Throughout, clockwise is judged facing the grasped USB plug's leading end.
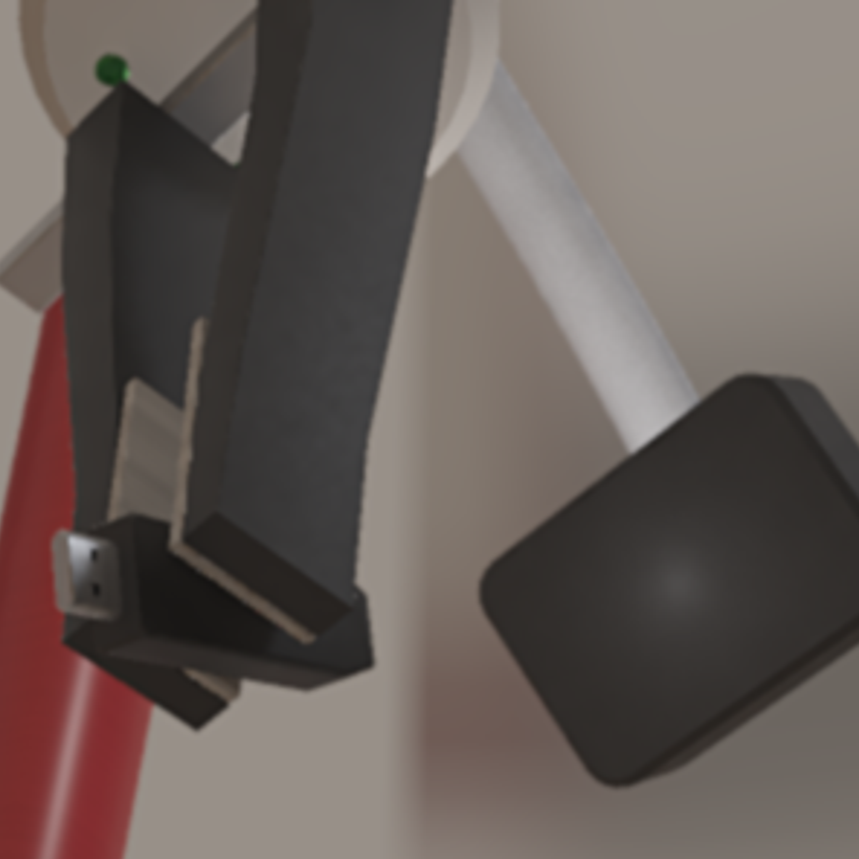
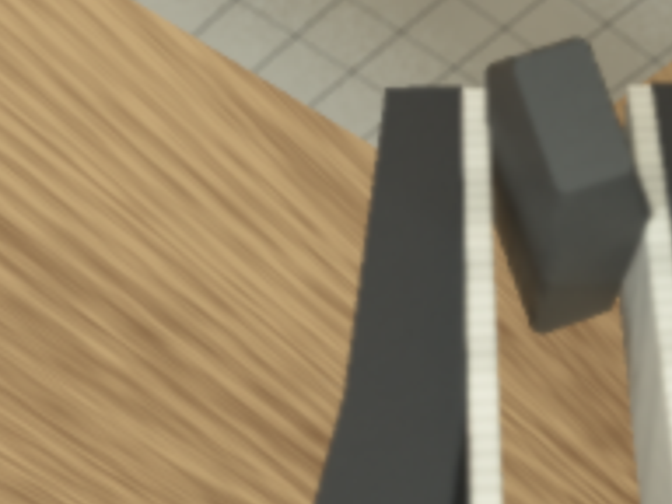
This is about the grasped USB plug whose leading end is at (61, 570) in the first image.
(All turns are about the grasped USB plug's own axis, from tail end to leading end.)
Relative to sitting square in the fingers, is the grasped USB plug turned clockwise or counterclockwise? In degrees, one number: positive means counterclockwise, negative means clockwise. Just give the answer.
-17

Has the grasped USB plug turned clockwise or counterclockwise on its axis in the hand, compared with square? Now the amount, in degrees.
clockwise, 17°

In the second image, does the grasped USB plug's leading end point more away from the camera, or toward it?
away
